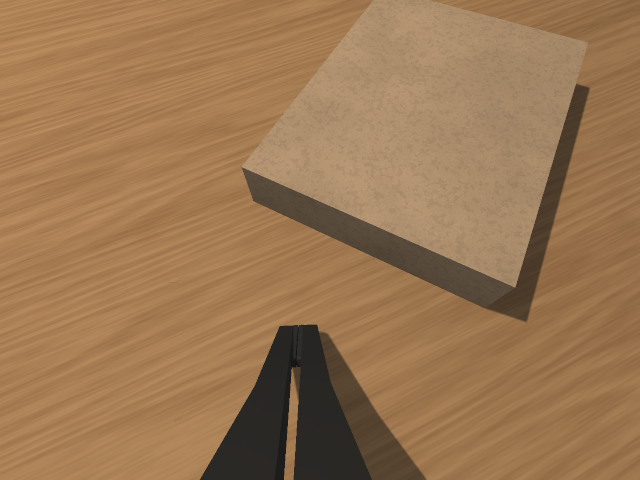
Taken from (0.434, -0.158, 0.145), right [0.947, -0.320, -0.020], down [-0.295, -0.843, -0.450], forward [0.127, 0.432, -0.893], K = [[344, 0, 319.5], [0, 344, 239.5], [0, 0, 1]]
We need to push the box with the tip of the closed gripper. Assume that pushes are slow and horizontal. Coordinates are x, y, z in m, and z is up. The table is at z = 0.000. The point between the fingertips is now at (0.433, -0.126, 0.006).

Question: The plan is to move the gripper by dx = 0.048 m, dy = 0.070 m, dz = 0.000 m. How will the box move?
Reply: It slides, and turns clockwise by about 10° (seen from above).

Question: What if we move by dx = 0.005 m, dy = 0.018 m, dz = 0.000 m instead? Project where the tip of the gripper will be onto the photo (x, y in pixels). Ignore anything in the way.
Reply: (297, 284)

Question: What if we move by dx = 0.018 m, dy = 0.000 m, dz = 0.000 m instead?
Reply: (342, 313)

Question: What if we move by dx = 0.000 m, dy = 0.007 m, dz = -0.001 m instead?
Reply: (294, 312)
